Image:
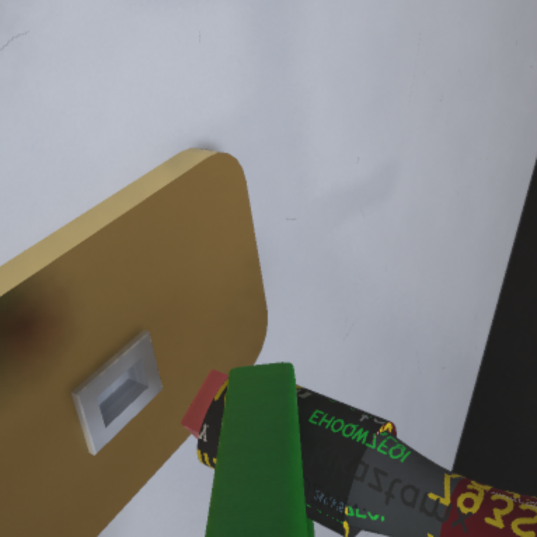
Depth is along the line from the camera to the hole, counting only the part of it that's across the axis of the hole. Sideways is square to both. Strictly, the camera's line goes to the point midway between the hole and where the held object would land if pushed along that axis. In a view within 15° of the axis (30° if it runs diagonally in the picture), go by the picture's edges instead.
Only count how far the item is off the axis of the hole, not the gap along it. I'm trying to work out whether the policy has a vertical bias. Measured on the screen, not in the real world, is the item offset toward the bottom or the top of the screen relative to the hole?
Top

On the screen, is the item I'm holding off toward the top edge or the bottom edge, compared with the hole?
top

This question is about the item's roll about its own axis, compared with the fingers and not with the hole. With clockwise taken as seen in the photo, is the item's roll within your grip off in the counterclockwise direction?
Yes

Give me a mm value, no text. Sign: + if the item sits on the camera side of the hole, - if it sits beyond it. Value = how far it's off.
2.8

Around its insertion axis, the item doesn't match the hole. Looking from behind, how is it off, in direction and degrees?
Counter-clockwise by 24°

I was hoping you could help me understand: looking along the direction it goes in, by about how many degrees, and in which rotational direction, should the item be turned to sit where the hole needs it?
24° clockwise

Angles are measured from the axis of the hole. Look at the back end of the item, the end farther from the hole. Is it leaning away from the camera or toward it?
Toward it
